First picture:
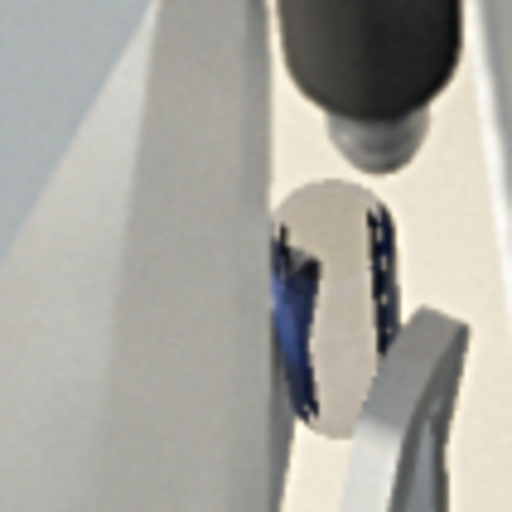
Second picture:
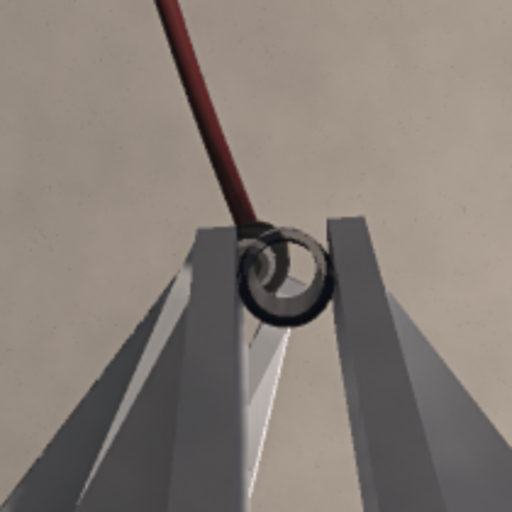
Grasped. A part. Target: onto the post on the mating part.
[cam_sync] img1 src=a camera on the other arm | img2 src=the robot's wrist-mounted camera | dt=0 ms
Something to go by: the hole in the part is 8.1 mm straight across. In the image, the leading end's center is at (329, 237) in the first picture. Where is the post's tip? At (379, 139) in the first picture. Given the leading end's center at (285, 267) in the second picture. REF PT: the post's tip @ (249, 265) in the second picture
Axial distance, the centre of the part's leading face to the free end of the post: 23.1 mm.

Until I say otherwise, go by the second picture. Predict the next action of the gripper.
Move the part 5 mm left and 1 mm down in the image. Then guide it straight on.
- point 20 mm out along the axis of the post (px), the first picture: (387, 250)
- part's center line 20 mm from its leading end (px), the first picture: (340, 331)
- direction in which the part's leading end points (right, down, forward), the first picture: [0.07, -0.45, -0.89]
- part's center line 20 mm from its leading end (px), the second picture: (285, 274)
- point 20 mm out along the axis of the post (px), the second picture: (245, 271)
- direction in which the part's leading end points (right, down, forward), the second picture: [-0.13, -0.11, 0.99]
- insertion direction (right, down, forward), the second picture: [-0.13, -0.11, 0.99]
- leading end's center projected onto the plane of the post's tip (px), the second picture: (284, 261)
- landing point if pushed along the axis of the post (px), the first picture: (314, 108)
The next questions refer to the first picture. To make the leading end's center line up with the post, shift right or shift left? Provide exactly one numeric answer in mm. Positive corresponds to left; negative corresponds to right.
-4
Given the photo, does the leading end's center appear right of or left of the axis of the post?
left
